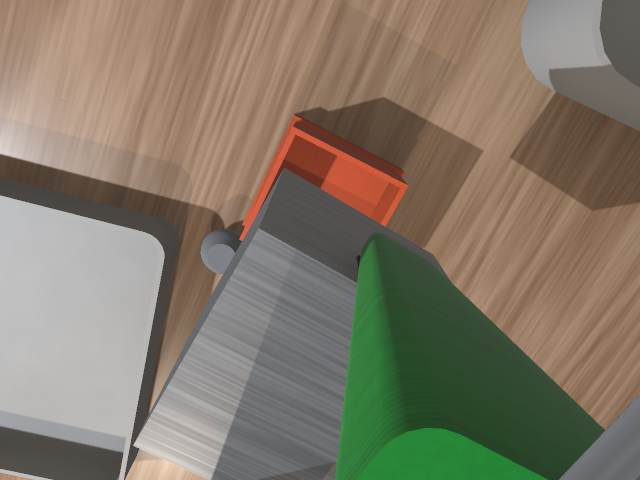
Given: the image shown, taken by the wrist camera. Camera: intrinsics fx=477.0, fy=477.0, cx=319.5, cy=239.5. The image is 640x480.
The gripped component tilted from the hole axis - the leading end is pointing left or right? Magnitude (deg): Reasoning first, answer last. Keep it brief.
Leading end at [316, 282]
50 mm back along its center line: [313, 401]
If it were straight, that would be at [313, 401]
The difference has a component of 0.0 px right
At about 5.99 px/mm, that's 0.0 / 5.99 = 0.0 mm
Its rear end leans asin(0.0 / 50) = 0° that way
=> 0°
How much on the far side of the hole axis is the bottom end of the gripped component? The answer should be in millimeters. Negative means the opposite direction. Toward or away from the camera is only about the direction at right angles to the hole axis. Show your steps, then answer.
Leading end at [316, 282], hole at [322, 213]
Gap along the axis ≈ 67.4 mm
Pushed straight in, it lands at [317, 215]
Its miss has a component of 2.2 px away from the camera
Scale that way ≈ 2.41 px/mm
Offset = 2.2 / 2.41 = 0.9 mm
=> 0.9
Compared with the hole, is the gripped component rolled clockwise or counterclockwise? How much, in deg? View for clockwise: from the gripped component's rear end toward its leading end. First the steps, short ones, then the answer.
Across its leading end, its midline runs from [241, 241] to [386, 320]
Matched to the hole, that would run from [239, 246] to [389, 316]
So it's rolled about 4° clockwise
=> clockwise, 4°
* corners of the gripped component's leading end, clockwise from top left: [284, 167], [433, 254], [343, 380], [203, 308]
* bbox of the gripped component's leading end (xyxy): [203, 167, 433, 380]
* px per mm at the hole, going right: 2.5
